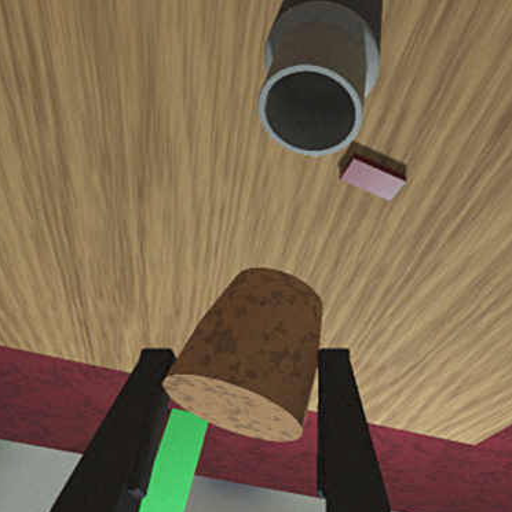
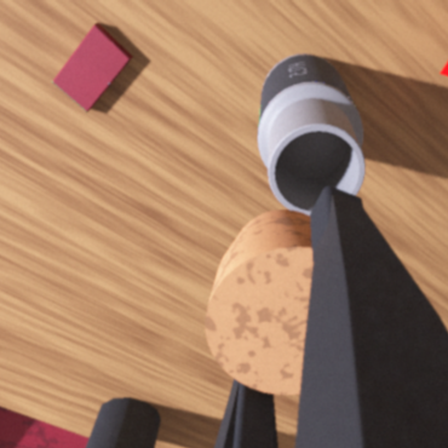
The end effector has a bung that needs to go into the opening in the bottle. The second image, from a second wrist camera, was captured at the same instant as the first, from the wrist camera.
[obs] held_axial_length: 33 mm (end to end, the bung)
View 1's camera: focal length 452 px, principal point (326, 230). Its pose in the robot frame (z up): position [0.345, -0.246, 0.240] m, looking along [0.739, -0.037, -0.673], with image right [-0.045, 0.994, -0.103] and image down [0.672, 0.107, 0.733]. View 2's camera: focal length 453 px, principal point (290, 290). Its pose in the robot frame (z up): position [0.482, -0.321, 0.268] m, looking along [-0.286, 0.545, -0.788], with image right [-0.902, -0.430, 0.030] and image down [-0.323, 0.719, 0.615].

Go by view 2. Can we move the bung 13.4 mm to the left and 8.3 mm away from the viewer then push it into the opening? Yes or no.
No. That move goes the wrong way. Swing the bung's rear end 4° to the left and 9° away from the viewer, pivoting on its leading end. Move the bung 13.4 mm to the right and 8.3 mm away from the viewer. Then slide it straight in.
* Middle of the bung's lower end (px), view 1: (278, 296)
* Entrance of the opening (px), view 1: (309, 114)
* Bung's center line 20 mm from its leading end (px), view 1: (252, 360)
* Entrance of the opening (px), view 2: (316, 173)
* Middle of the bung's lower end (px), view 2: (283, 257)
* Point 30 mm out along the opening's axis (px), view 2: (323, 209)
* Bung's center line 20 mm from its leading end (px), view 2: (289, 295)
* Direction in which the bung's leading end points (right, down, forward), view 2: [-0.08, -0.48, 0.87]
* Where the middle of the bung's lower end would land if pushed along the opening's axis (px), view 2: (280, 157)
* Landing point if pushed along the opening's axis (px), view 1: (309, 149)
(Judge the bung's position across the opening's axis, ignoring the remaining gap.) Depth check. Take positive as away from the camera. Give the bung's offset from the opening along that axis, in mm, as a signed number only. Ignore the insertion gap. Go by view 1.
+15.5
